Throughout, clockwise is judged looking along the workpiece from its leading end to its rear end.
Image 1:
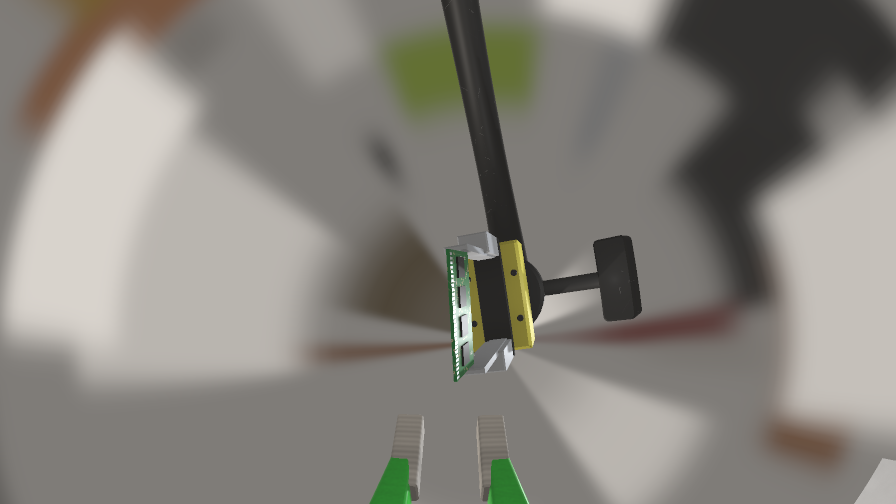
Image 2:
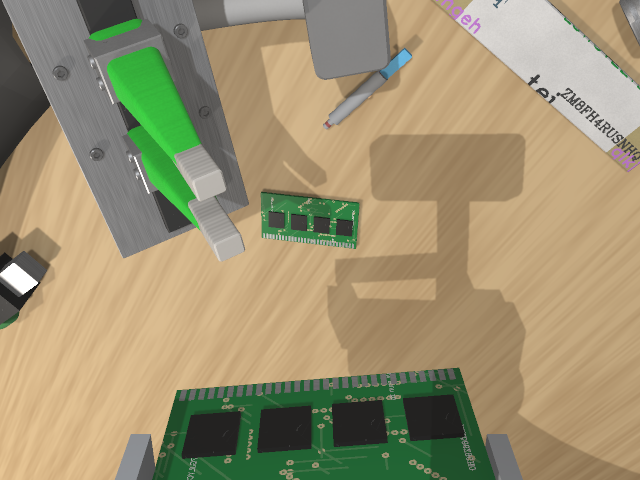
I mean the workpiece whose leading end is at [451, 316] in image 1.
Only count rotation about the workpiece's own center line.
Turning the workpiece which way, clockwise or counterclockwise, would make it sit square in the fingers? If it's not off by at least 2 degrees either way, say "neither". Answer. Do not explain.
counterclockwise
